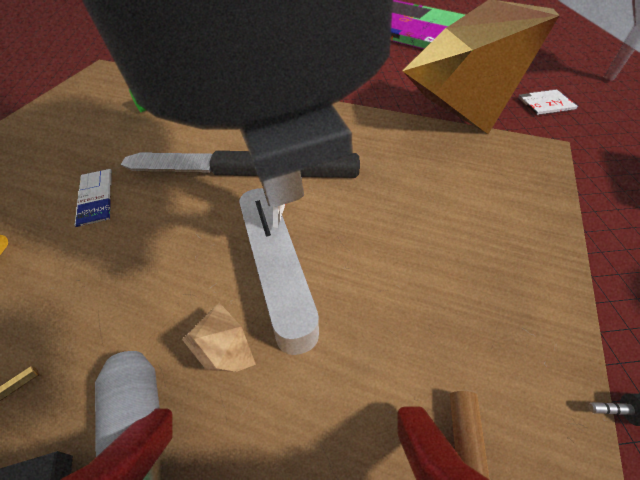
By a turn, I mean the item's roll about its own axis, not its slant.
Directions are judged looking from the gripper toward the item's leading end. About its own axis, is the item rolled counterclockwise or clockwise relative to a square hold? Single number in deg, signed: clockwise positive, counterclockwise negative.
28
